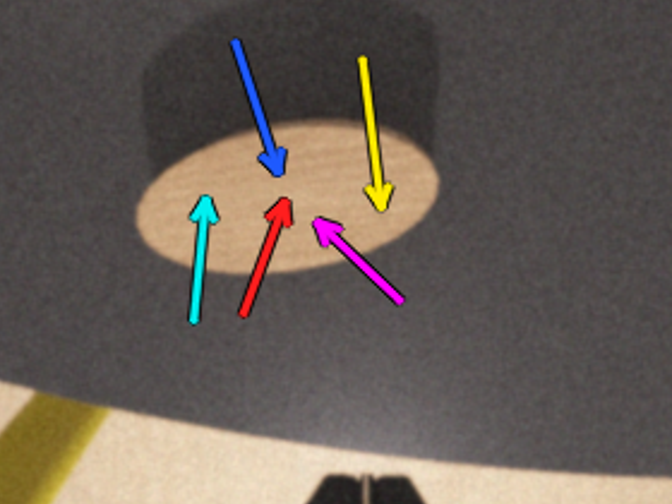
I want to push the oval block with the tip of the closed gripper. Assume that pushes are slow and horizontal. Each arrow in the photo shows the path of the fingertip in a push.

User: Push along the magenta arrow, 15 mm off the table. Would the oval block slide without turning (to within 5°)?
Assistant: Yes.
